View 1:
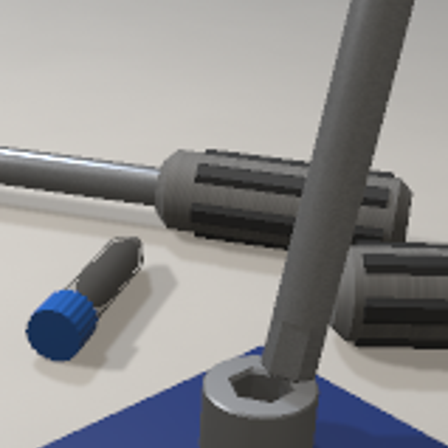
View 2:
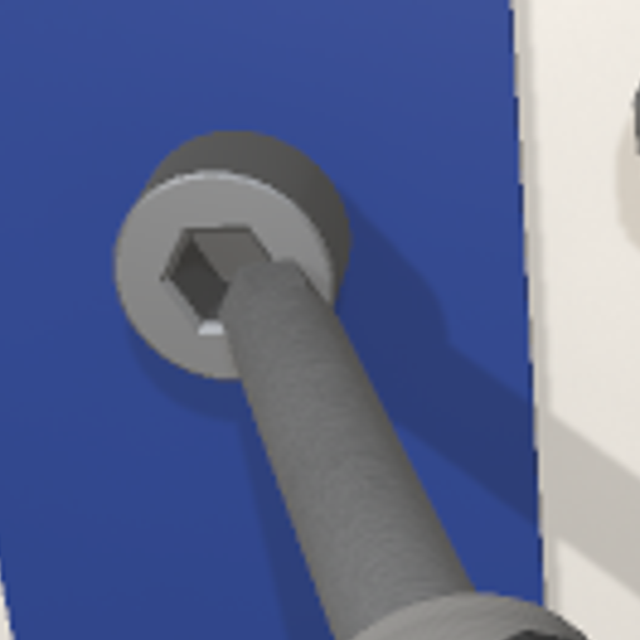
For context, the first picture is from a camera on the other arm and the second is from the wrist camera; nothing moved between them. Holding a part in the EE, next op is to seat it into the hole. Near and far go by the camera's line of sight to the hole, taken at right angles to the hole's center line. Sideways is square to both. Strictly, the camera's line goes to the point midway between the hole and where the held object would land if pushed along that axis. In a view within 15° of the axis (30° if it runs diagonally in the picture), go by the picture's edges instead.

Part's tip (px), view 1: x=286, y=373
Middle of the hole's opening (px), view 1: x=260, y=384
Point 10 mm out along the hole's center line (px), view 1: x=265, y=333
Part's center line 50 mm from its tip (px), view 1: x=361, y=84
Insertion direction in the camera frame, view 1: [-0.05, 0.88, 0.47]
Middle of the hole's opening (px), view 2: x=223, y=280
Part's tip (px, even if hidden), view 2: x=271, y=305
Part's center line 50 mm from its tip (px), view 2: x=363, y=518
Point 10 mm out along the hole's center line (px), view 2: x=204, y=321
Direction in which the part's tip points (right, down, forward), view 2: [-0.30, -0.46, 0.84]
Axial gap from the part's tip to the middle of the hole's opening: 1 mm
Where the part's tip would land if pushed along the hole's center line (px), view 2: x=273, y=299
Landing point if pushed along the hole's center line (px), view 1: x=286, y=380
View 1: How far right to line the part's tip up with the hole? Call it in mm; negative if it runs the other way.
-4
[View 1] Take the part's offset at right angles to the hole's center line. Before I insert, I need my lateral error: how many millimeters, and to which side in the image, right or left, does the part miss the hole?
4 mm, right
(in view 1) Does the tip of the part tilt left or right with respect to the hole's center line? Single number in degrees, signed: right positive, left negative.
-8.7
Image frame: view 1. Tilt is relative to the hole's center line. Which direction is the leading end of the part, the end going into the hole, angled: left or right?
left
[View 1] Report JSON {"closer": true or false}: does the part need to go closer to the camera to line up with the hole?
{"closer": true}
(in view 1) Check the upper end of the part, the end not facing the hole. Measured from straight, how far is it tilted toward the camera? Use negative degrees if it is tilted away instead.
-14.1°
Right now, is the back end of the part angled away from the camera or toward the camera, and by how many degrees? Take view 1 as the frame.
Away from the camera, 14.1 degrees
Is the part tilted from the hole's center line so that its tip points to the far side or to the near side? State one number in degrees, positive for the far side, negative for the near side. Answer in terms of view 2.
10.0
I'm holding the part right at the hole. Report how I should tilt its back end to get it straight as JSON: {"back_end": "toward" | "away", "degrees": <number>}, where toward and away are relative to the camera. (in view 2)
{"back_end": "away", "degrees": 10.0}
